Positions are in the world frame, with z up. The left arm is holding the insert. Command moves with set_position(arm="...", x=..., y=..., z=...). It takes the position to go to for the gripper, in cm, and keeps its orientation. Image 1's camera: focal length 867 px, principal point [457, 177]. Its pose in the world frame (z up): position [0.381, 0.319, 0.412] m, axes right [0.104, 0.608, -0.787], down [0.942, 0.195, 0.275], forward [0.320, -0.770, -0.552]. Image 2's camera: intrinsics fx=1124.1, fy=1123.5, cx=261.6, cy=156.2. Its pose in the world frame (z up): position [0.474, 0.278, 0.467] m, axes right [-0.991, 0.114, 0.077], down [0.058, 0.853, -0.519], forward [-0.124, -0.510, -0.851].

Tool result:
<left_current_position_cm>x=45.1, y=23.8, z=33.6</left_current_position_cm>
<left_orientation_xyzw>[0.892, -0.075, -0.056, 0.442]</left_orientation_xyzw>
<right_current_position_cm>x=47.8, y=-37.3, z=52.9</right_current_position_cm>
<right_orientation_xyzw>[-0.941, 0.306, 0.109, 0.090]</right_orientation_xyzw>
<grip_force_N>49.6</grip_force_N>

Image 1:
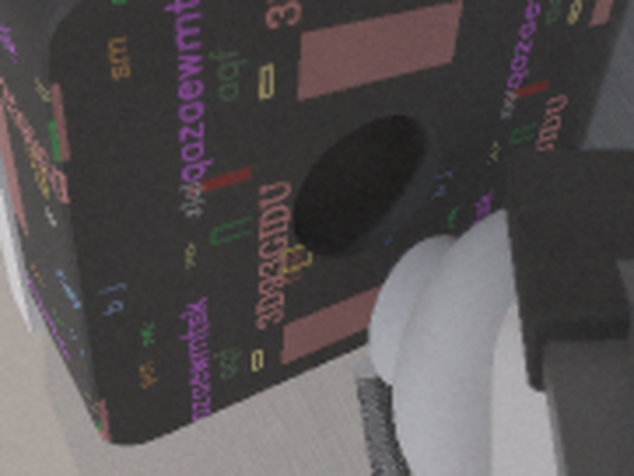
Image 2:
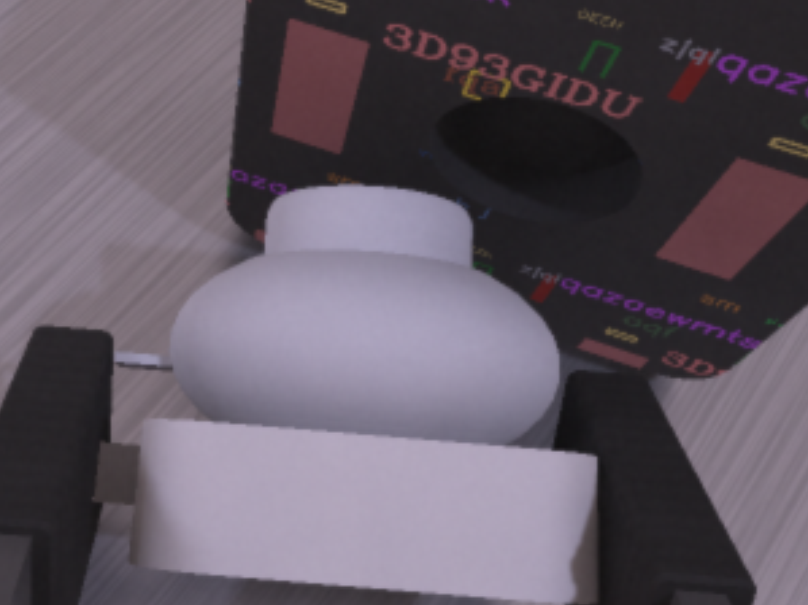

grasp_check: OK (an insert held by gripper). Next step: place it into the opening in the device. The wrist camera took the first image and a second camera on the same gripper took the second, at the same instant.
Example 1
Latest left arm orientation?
[0.892, -0.075, -0.056, 0.442]

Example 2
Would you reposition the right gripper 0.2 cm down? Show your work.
Now at x=47.8, y=-37.3, z=52.9
Move by x=0.0, y=0.0, z=-0.2
x: 47.8 + 0.0 = 47.8
y: -37.3 + 0.0 = -37.3
z: 52.9 - 0.2 = 52.7
So: set_position(arm="right", x=47.8, y=-37.3, z=52.7)

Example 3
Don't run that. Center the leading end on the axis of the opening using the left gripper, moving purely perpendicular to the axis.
set_position(arm="left", x=43.5, y=24.5, z=34.0)
